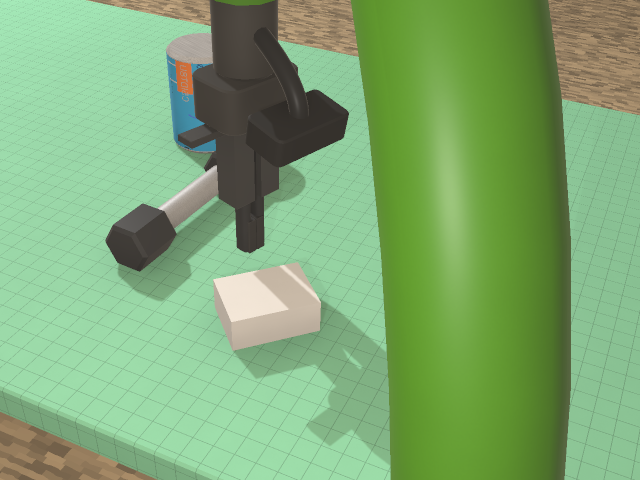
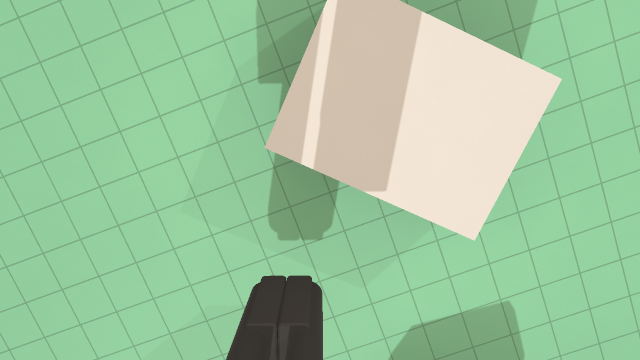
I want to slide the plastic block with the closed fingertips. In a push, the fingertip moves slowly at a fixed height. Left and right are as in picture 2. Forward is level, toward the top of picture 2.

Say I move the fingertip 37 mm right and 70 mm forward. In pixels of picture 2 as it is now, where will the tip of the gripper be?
(399, 94)

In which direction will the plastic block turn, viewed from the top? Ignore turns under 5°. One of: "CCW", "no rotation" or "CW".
CW

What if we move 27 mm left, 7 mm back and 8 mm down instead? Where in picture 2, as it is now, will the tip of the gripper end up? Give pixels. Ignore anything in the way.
(216, 304)
